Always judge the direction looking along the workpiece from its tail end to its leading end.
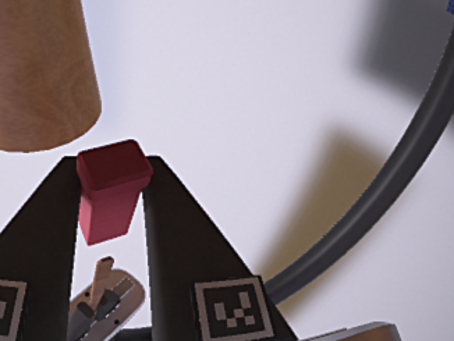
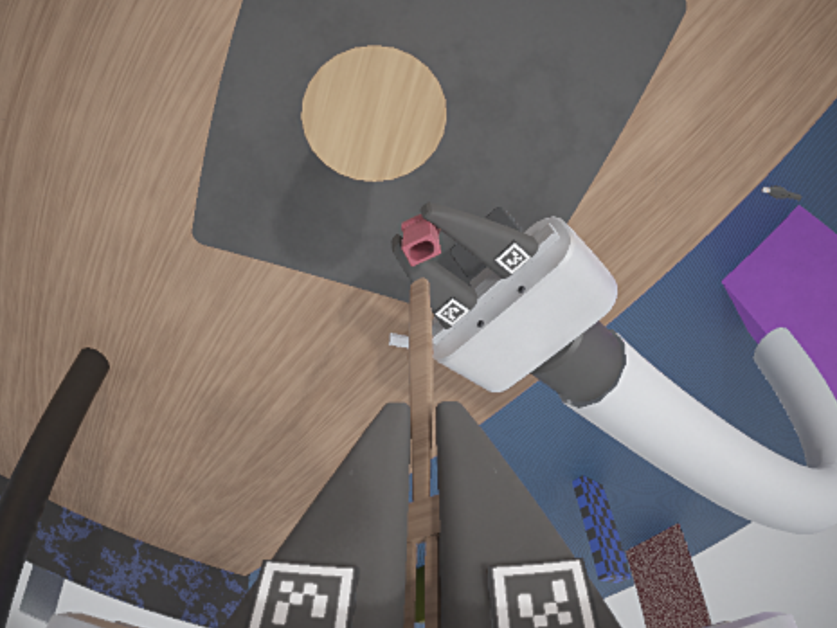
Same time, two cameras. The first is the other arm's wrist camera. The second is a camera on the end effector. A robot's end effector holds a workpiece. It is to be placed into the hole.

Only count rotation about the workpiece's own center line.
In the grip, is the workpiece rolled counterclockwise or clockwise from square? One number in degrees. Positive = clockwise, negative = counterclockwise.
-26
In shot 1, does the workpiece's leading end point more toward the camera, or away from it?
Toward
